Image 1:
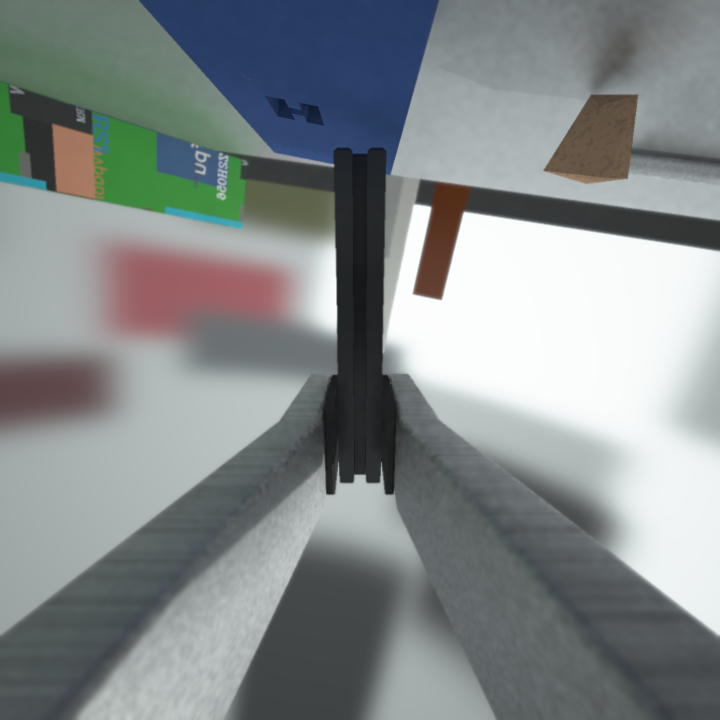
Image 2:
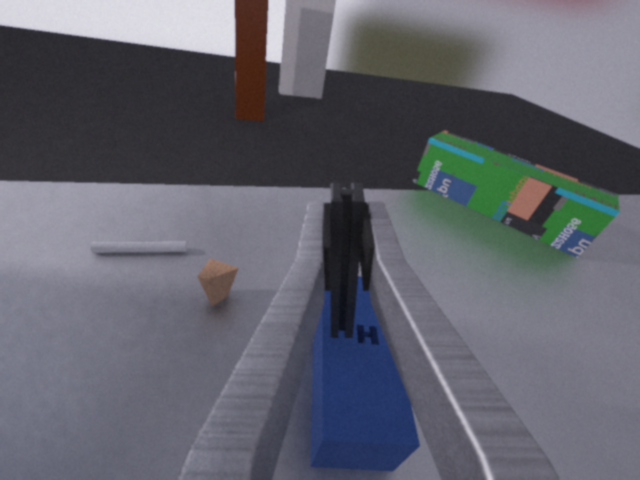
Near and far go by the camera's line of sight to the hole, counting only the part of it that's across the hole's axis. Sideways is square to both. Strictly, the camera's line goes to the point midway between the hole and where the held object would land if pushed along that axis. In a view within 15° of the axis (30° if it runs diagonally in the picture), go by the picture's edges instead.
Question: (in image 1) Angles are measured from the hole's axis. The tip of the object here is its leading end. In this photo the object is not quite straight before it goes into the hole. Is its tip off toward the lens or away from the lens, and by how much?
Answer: Away from the lens, 2.9°

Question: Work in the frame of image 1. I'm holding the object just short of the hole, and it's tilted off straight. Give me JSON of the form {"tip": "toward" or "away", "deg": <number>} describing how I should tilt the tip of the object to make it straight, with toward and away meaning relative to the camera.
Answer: {"tip": "toward", "deg": 2.9}

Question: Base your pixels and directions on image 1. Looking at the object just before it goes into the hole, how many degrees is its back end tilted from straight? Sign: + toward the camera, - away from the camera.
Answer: +2.9°

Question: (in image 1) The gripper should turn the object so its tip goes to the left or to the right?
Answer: So the tip goes to the right.

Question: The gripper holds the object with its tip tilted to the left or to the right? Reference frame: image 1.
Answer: The tip is tilted to the left.

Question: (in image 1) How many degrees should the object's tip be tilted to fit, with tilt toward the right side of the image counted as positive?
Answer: 9.9°

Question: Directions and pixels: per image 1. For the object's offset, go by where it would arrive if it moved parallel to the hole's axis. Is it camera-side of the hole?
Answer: Yes.

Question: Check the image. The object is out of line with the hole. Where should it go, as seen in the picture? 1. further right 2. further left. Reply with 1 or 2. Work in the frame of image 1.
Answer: 2
